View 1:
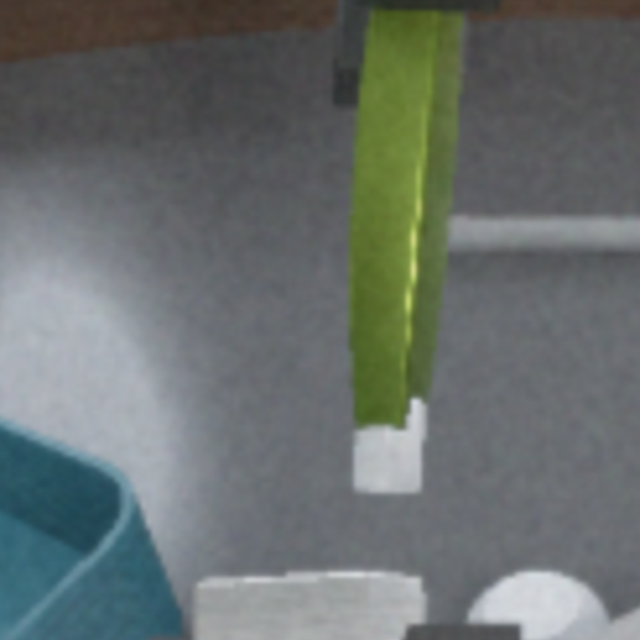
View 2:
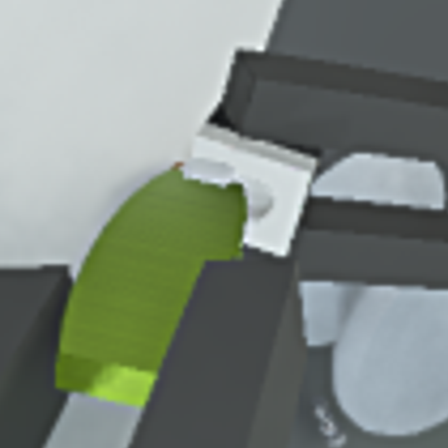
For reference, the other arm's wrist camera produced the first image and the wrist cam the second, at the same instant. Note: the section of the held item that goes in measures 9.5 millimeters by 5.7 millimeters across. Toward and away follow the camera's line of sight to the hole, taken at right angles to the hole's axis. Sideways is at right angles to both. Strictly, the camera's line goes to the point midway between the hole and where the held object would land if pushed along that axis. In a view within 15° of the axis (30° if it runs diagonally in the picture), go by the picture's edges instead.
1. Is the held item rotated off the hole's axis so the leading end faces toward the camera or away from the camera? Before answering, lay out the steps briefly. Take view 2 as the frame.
If it were straight, the held item would be seen about 27° from end-on
It's seen about 23° from end-on
Its back end leans 27 - 23 = 4° toward the camera, so its leading end points away from the camera
So: away
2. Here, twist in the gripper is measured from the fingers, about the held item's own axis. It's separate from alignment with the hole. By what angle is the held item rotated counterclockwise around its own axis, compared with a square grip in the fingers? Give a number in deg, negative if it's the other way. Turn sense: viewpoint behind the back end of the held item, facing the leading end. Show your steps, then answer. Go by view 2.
Across its leading end, its midline runs from x=183, y=170 to x=239, y=183
Square in the fingers, that would run from x=182, y=178 to x=239, y=175
So it's rolled about 16° clockwise
So: -16
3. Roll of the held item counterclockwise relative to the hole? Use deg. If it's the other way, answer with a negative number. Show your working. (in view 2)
Across its leading end, its midline runs from x=183, y=170 to x=239, y=183
Matched to the hole, that would run from x=183, y=168 to x=238, y=185
So it's rolled about 5° counterclockwise
So: 5
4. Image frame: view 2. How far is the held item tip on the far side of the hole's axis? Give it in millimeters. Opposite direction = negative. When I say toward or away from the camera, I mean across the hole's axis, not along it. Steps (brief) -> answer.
View 2: leading end at x=211, y=176, hole at x=240, y=198
View 1: leading end at x=387, y=490, hole at x=314, y=578
Let g be the gap along the axis, d the offset away from view 2's camera, and s the offset to the right in view 2
s ≈ -5.7 mm
In view 2 it looks -0.9 mm out along the axis: 0.46 g + 0.89 d + 0.03 s = -0.9
In view 1 it looks 8.0 mm out along the axis: 1.0 g - 0.02 d + 0.04 s = 8.0
Solving: g = 8.1 mm, d = -5.0 mm
So: -5.0
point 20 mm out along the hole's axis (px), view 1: x=311, y=361
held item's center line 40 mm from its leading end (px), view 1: x=413, y=82
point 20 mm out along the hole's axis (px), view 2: x=212, y=254
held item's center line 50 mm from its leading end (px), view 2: x=131, y=331
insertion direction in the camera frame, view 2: [0.03, -0.54, 0.84]
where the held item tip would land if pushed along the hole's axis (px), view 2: x=223, y=157
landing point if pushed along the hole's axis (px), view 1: x=389, y=576
